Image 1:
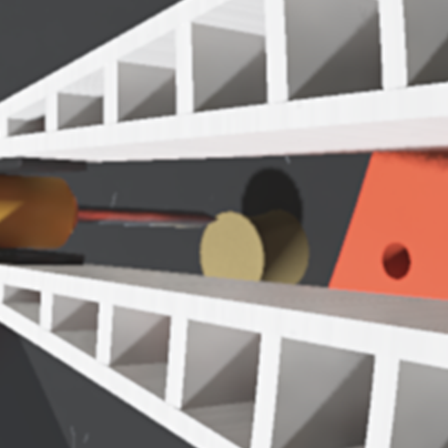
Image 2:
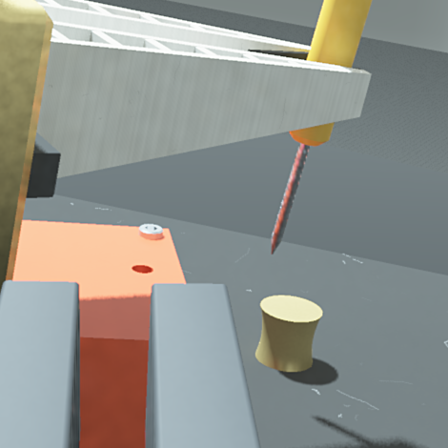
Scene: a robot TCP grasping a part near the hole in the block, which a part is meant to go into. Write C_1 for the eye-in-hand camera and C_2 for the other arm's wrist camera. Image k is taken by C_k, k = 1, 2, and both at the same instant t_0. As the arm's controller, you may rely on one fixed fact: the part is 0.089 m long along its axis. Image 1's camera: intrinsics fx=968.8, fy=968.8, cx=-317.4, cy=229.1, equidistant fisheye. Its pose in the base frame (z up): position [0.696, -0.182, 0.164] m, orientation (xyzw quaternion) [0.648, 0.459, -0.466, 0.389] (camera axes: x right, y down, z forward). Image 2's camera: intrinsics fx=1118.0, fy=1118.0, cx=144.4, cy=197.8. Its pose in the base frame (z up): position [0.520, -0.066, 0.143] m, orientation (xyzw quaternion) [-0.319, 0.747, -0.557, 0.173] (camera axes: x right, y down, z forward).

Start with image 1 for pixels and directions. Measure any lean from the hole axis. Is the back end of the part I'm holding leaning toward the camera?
No.
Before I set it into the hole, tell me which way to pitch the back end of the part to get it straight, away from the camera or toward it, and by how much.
Toward the camera by 5°
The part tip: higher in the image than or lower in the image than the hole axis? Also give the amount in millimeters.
10 mm higher
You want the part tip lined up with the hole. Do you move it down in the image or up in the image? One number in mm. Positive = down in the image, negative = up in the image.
10
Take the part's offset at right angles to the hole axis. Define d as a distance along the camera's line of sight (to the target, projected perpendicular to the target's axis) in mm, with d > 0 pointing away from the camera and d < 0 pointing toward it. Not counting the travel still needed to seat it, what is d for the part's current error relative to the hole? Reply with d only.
35
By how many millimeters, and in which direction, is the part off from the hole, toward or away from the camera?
35 mm away from the camera
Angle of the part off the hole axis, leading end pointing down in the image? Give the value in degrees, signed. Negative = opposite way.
6
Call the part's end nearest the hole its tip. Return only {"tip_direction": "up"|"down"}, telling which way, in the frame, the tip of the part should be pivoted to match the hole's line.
{"tip_direction": "up"}
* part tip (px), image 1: (218, 219)
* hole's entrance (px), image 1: (396, 261)
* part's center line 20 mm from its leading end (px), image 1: (127, 215)
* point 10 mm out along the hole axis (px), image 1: (360, 268)
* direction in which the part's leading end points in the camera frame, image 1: [0.98, 0.03, 0.17]
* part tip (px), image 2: (271, 254)
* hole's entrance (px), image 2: (142, 269)
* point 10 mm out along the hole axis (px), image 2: (146, 232)
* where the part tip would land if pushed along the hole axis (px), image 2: (270, 261)
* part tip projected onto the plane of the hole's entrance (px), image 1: (225, 218)
